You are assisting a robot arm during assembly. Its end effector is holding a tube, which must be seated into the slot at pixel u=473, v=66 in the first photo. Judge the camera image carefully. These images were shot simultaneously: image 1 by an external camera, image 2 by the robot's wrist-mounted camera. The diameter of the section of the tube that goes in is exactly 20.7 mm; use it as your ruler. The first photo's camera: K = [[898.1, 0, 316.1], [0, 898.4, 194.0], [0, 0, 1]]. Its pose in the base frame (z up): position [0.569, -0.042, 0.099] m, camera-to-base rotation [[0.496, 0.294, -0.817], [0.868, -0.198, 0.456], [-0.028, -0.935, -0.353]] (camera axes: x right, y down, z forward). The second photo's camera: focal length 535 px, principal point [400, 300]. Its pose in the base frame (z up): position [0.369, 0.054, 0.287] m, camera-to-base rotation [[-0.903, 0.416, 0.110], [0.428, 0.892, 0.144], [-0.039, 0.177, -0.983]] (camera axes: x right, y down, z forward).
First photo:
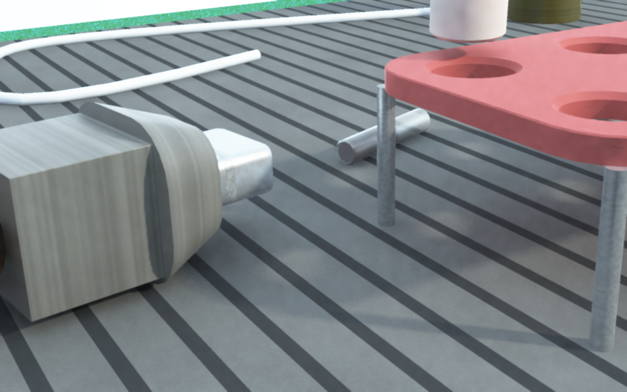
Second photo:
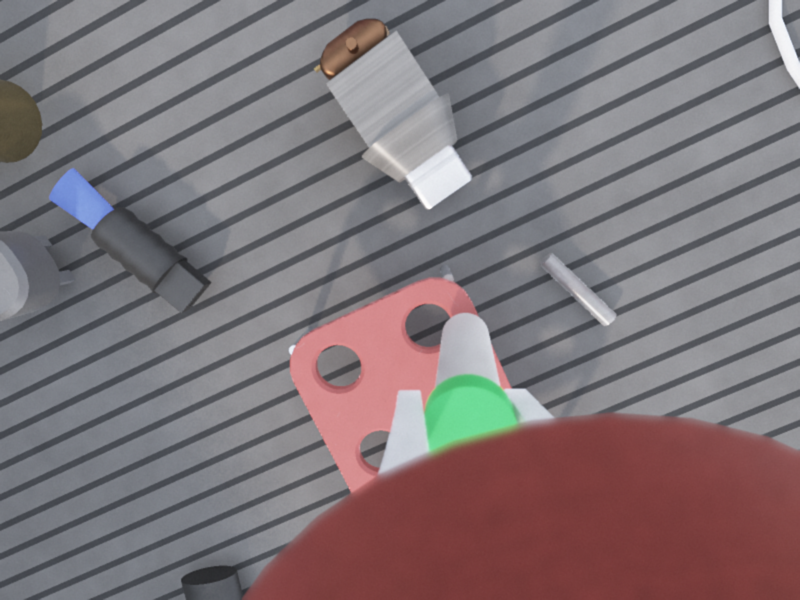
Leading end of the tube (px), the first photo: [467, 34]
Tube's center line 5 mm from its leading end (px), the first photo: [468, 16]
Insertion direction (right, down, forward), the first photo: [0.03, 0.94, 0.35]
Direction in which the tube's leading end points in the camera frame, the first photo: [0.02, 0.91, 0.42]
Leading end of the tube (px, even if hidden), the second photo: [465, 335]
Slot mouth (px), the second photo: [428, 327]
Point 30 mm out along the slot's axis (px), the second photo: [429, 344]
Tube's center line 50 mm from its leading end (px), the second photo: [466, 369]
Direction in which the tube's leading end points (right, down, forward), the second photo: [0.11, -0.18, 0.98]
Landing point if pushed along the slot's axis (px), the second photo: [464, 332]
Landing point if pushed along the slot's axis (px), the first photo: [466, 53]
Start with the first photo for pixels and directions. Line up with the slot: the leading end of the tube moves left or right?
Right
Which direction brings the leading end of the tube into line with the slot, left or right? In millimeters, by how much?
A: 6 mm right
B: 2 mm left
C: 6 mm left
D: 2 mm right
D
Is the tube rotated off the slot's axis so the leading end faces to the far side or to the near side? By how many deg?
Far side, 4 degrees
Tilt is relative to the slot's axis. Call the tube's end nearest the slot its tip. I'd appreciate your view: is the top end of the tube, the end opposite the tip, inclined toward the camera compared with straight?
Yes
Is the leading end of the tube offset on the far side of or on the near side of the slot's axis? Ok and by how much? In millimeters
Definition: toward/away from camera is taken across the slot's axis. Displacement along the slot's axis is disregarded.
Far side, 16 mm
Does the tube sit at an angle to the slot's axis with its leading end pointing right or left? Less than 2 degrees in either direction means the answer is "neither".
neither
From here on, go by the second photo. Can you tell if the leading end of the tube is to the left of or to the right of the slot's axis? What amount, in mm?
Right, 16 mm
